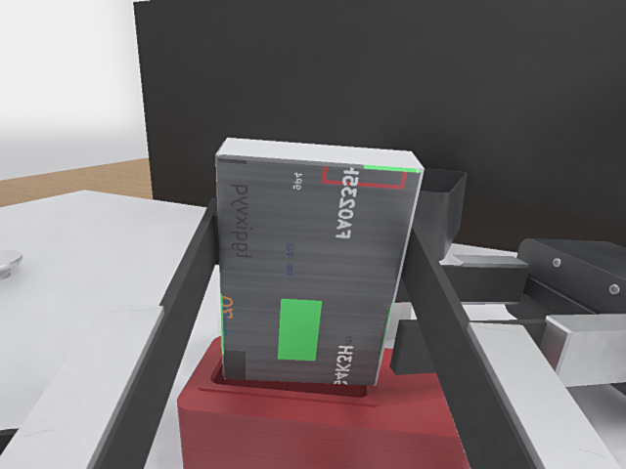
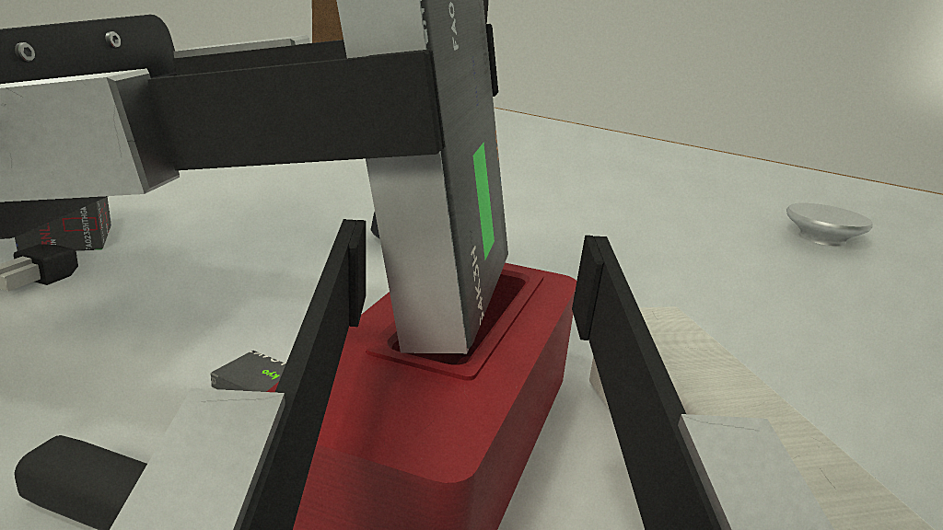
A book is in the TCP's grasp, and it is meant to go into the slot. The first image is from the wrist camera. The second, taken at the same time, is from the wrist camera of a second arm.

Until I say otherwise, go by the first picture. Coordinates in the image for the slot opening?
(291,372)
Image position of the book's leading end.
(300,365)
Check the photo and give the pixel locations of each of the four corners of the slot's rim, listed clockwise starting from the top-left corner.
(226,352), (366,364), (367,396), (211,381)
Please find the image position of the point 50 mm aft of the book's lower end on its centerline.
(308,272)
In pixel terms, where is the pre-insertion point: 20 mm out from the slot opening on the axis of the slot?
(292,333)
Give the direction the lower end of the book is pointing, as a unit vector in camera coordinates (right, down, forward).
[-0.08, 0.88, 0.47]
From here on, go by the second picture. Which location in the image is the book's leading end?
(461,296)
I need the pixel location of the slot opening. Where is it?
(467,306)
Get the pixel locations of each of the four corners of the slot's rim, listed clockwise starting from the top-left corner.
(387,345), (471,264), (528,276), (461,364)
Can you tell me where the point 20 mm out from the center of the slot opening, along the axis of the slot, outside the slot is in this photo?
(472,246)
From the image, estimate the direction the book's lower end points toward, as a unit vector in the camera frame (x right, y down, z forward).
[0.11, 0.91, 0.39]
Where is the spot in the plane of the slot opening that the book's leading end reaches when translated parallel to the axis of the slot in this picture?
(460,310)
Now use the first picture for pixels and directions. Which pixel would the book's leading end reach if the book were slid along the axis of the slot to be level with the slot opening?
(299,374)
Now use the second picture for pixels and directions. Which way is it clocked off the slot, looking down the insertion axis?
Counterclockwise
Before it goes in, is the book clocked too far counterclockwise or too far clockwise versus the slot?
counterclockwise
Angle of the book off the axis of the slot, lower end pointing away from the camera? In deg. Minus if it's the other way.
1.2
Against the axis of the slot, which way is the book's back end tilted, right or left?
left
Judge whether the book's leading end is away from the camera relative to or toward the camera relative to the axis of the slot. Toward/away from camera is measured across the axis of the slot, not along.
toward
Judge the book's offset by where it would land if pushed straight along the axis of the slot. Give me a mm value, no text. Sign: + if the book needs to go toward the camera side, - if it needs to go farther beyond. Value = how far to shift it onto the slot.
-3.3
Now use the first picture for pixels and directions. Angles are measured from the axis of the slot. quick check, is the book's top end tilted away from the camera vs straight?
no
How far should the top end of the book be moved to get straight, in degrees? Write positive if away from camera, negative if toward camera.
+10.7°
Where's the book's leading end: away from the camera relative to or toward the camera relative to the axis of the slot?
toward
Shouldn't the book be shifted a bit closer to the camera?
No
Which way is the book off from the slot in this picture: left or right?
right
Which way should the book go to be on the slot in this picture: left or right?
left
